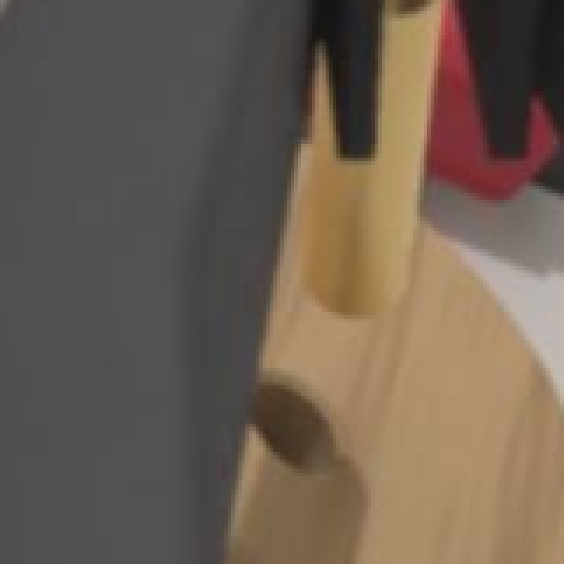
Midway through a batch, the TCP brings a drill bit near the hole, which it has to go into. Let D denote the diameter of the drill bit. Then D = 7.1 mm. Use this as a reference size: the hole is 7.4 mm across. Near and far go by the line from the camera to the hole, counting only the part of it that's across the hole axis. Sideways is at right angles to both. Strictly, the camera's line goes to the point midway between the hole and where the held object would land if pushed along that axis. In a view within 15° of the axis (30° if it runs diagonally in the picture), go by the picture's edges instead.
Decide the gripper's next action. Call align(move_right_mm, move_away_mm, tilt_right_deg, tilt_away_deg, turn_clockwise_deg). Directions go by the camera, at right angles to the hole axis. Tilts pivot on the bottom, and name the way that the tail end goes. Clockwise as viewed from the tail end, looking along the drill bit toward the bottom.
align(3.4, -1.1, 19, 27, 0)

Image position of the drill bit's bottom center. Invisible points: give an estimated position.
(353, 279)

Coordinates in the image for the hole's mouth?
(297, 422)

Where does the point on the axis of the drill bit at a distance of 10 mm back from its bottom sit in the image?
(363, 187)

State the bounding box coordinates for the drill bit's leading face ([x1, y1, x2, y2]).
[311, 244, 395, 316]

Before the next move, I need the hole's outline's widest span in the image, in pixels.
113 px

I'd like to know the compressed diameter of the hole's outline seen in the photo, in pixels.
65 px

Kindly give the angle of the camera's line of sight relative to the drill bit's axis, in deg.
35°

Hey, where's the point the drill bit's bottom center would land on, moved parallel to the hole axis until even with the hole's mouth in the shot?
(266, 379)

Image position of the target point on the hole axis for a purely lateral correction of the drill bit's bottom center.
(386, 323)
